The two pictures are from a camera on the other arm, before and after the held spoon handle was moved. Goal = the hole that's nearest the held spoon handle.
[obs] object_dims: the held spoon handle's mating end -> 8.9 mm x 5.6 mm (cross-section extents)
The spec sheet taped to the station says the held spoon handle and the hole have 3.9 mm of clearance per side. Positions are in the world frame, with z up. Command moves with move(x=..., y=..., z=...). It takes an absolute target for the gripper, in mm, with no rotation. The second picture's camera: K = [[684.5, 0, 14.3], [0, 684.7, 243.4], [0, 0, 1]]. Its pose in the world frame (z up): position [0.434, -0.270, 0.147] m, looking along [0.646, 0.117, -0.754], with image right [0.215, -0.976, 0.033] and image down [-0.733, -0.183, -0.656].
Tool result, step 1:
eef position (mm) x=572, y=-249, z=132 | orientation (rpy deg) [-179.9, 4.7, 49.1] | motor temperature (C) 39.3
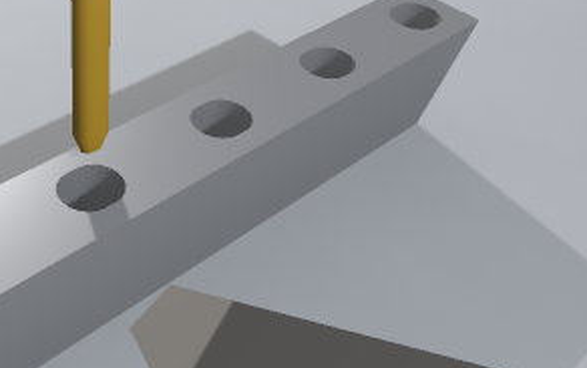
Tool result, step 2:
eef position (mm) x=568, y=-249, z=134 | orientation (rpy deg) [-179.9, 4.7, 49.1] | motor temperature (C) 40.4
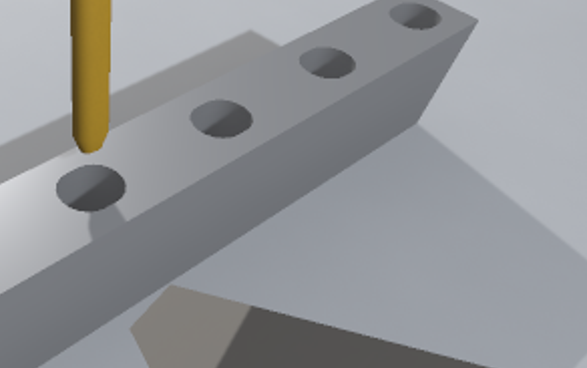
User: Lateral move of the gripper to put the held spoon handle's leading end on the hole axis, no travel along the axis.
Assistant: move(x=561, y=-251, z=134)
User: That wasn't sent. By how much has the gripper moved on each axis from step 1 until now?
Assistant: x=-4, y=0, z=2
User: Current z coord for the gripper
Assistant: 134
